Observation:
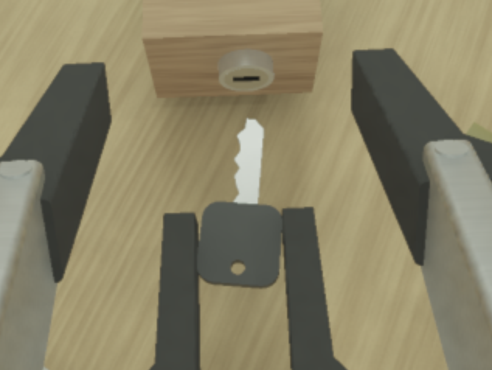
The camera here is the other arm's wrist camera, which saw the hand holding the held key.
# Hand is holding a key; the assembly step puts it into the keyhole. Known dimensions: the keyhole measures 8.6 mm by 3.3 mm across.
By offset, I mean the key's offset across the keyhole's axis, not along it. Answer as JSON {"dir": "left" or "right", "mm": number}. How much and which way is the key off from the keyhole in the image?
{"dir": "right", "mm": 0.8}

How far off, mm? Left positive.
-0.8 mm

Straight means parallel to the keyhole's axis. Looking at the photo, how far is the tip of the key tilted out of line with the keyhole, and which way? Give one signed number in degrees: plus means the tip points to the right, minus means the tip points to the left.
7°

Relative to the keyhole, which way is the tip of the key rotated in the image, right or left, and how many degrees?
Right, 7 degrees
